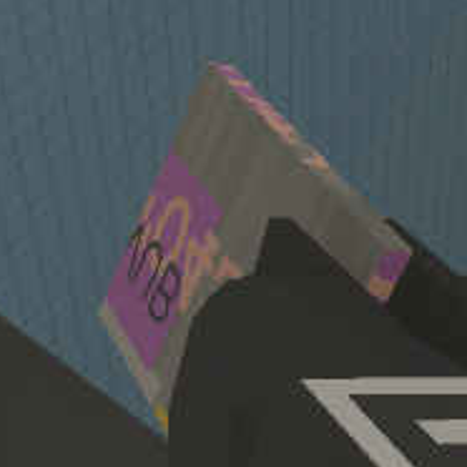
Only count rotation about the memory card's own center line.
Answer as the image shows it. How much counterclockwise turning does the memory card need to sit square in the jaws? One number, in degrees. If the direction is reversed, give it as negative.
10

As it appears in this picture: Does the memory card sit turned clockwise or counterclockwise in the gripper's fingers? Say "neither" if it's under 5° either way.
Clockwise
